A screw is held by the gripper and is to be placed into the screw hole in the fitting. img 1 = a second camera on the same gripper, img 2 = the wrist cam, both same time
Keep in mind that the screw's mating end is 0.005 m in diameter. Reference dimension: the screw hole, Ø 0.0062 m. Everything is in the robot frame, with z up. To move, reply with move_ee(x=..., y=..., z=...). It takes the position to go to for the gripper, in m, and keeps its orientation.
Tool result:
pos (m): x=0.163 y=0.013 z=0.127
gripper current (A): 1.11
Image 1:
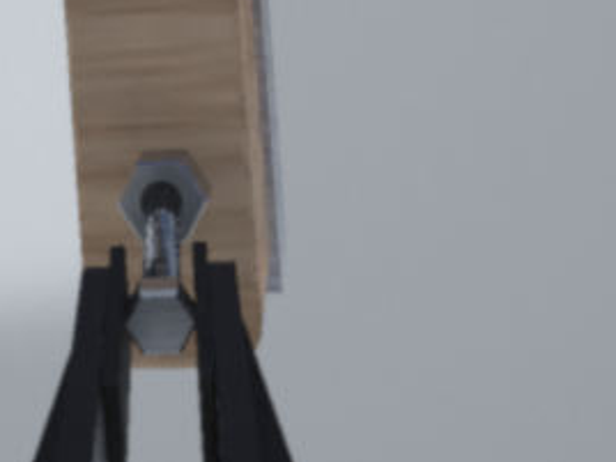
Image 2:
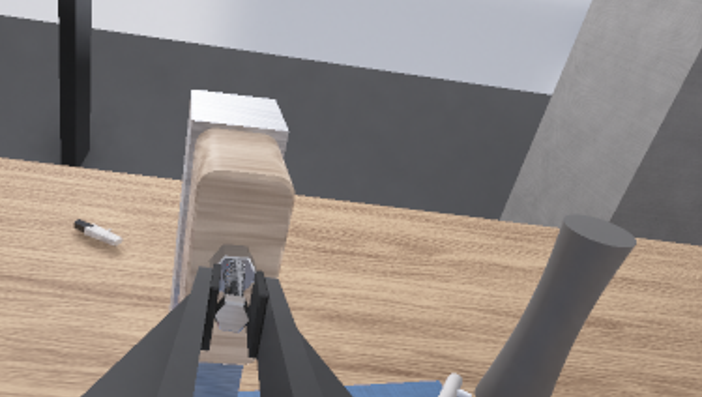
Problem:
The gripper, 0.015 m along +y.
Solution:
move_ee(x=0.163, y=0.028, z=0.127)
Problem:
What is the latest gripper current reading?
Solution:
1.11 A
